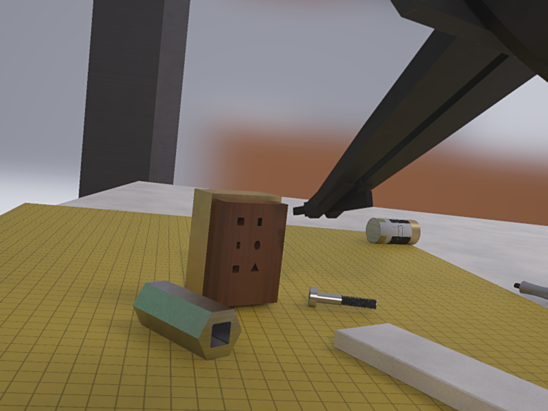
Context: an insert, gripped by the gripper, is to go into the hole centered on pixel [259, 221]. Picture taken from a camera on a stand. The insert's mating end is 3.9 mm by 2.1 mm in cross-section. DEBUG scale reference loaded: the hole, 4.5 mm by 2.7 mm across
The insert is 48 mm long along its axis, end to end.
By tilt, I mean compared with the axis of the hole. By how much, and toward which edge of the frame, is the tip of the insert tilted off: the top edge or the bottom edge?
16° toward the bottom edge

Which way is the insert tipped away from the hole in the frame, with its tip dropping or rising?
dropping

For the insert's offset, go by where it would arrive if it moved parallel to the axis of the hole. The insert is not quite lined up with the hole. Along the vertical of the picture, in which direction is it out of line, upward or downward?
Upward

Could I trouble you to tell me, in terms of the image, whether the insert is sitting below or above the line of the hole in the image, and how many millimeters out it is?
Above, 10 mm

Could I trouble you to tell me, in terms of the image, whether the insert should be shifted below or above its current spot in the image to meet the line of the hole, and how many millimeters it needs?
Below, 10 mm

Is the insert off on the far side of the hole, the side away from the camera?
No

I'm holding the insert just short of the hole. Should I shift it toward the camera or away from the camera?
I should shift it away from the camera.

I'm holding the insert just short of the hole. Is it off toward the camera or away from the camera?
It's off toward the camera.
